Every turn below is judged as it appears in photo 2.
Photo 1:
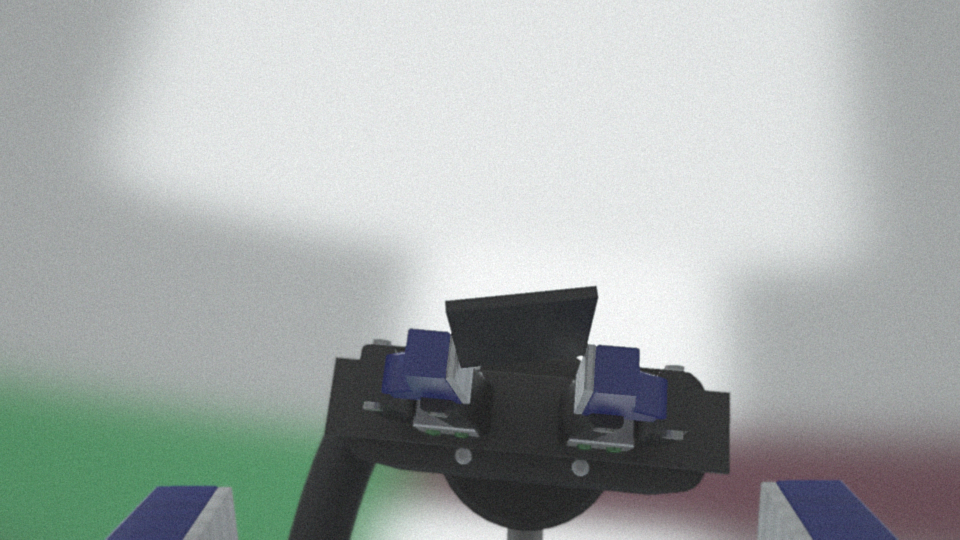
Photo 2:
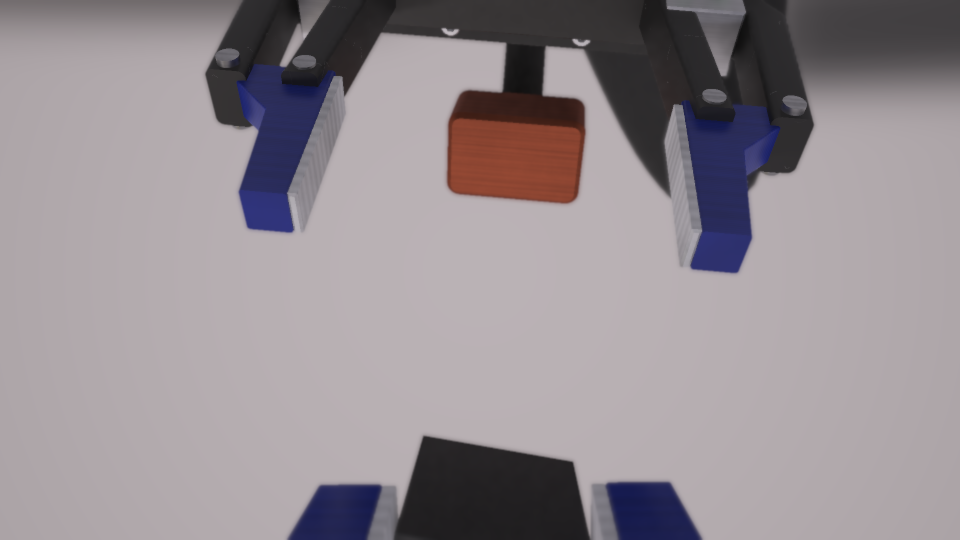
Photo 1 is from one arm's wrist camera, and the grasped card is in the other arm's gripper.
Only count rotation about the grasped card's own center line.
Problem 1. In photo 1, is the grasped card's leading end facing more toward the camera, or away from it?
toward
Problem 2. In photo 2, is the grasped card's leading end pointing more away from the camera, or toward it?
away
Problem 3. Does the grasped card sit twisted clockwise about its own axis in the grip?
yes
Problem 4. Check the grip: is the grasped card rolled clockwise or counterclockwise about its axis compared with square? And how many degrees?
clockwise, 11 deg
